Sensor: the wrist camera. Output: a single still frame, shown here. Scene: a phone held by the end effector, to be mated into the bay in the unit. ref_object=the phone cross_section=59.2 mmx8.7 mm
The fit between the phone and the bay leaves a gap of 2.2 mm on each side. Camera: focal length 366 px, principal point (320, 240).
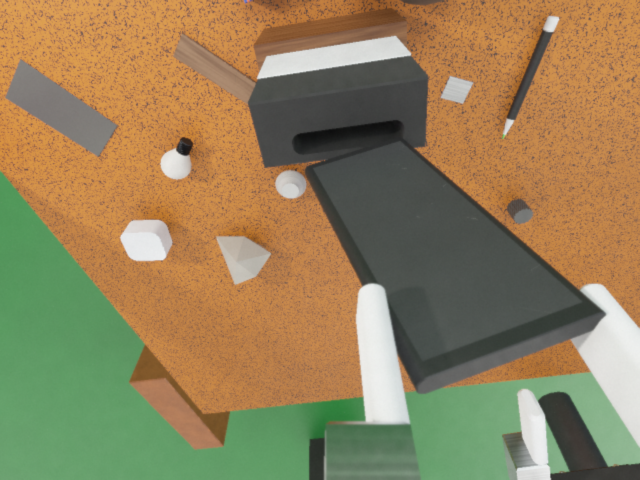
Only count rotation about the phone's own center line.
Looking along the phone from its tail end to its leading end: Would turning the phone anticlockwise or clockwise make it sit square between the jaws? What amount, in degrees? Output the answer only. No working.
clockwise, 11°

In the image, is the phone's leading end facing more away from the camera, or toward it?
away

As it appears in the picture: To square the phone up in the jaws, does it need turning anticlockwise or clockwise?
clockwise

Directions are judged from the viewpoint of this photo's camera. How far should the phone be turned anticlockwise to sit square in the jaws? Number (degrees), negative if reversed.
-11
